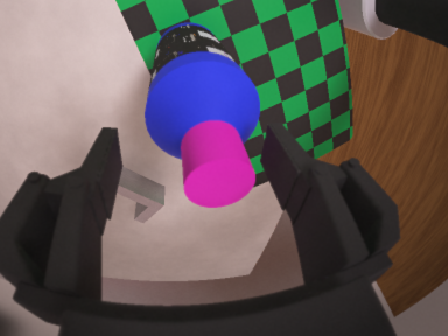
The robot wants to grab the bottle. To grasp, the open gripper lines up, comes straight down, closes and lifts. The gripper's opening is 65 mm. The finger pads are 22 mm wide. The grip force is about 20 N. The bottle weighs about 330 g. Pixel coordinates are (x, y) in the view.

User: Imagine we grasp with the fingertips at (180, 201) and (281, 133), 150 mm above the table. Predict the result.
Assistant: It slips out as the fingers close.
